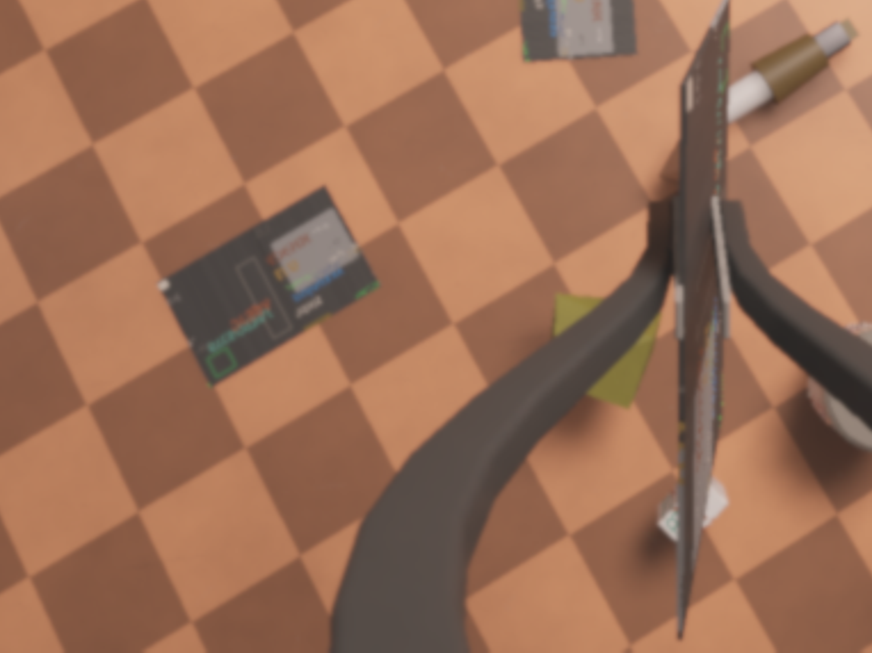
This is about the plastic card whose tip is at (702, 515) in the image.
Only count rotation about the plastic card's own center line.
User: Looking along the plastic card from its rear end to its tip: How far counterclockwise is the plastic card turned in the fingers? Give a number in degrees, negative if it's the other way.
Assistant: -9

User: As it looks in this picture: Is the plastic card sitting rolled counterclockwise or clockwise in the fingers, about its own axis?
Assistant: clockwise

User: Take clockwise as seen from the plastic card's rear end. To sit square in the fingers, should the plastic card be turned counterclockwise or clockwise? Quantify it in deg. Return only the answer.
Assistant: 9 deg counterclockwise
